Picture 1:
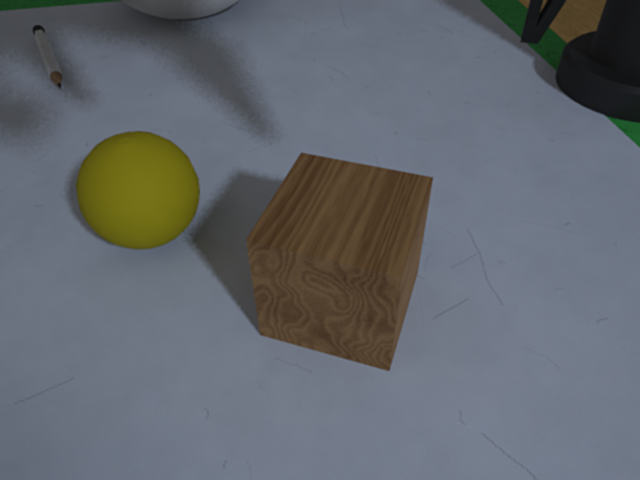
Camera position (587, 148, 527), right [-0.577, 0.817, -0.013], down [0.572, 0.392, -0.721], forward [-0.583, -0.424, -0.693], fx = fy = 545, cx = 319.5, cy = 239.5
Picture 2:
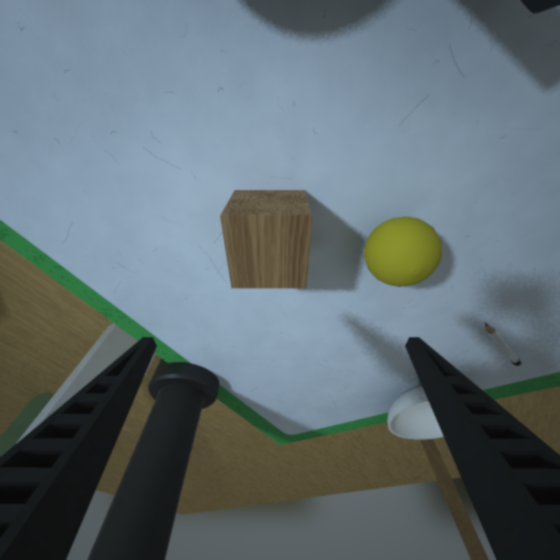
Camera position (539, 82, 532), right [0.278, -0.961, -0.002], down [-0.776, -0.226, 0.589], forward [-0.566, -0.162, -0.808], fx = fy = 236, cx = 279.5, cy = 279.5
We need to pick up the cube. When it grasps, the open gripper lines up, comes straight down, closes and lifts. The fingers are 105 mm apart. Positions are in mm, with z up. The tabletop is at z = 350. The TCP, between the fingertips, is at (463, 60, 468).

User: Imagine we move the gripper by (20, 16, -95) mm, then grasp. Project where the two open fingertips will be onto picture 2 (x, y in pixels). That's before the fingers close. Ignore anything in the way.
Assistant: (189, 208) and (342, 207)

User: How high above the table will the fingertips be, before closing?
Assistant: 23 mm

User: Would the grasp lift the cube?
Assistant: Yes.

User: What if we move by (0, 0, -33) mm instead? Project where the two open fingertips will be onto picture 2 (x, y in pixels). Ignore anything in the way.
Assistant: (181, 292) and (380, 291)
